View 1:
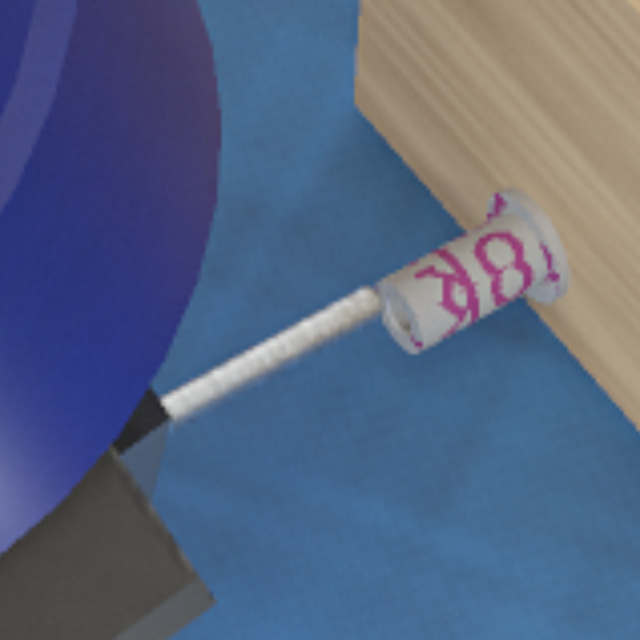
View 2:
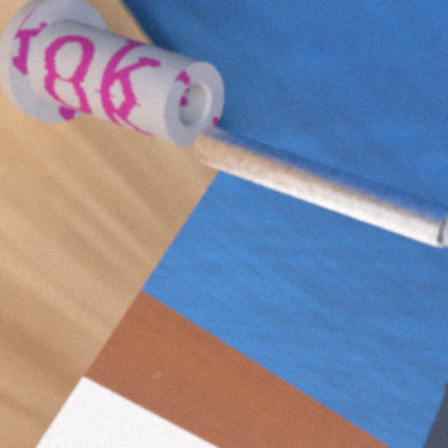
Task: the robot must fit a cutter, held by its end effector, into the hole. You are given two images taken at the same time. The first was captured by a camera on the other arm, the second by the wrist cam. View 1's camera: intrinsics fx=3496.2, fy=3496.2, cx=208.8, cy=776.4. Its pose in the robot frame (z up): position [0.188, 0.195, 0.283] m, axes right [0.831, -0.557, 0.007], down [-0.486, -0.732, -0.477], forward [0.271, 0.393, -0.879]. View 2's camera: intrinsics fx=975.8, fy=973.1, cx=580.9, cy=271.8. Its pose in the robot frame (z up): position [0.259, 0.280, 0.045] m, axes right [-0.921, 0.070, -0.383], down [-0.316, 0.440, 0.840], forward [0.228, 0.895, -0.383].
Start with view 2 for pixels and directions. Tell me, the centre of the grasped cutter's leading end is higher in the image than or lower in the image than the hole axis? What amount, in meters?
Lower, 0.0030 m

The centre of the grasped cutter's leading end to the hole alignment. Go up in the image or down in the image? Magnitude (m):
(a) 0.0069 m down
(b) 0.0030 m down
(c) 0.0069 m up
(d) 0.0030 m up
d

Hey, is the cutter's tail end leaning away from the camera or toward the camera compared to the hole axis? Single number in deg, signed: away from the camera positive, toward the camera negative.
-0.3
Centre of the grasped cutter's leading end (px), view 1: (375, 300)
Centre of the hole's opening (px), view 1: (398, 317)
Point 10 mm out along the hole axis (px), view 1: (311, 364)
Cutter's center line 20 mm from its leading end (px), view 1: (199, 396)
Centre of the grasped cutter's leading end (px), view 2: (203, 143)
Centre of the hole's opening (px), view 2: (195, 105)
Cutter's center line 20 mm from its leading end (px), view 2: (402, 212)
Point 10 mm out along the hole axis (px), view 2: (291, 137)
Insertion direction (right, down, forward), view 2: [-0.92, -0.32, 0.23]
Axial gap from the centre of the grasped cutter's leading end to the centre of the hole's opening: 0.0020 m
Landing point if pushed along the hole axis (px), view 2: (185, 137)
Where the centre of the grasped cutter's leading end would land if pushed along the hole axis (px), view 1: (392, 291)
